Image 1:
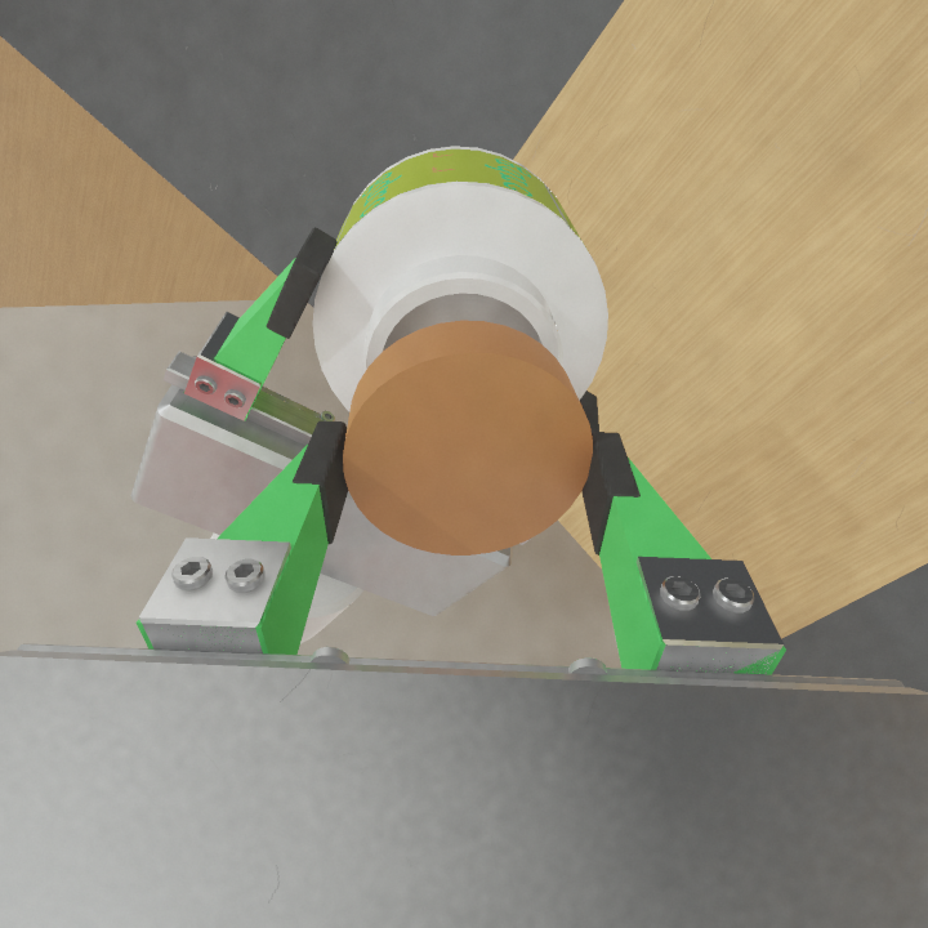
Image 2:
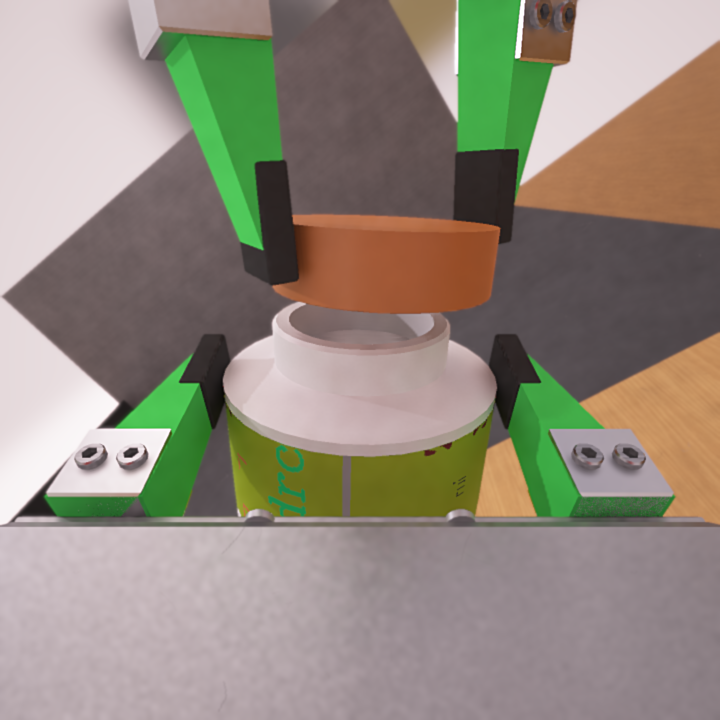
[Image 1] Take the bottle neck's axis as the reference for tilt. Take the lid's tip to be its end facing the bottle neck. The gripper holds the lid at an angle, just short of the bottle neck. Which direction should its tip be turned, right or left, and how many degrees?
Right, 3 degrees

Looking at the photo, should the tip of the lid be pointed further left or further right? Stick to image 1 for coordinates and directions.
It should be pointed further right.

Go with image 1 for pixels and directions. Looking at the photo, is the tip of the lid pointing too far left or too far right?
It's pointing too far left.

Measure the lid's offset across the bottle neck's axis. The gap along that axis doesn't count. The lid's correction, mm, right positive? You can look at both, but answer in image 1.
0.6 mm

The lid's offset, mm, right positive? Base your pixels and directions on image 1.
-0.6 mm

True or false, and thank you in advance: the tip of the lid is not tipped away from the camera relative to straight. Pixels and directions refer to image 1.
False

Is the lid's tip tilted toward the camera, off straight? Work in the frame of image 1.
No.

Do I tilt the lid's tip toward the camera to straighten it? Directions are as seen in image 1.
Yes.

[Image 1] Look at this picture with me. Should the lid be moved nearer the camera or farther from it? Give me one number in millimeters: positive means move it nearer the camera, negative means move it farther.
+8.6 mm

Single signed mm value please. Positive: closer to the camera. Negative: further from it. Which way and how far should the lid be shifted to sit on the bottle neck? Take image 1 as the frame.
8.6

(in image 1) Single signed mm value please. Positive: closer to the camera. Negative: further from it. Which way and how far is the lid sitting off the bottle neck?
-8.6
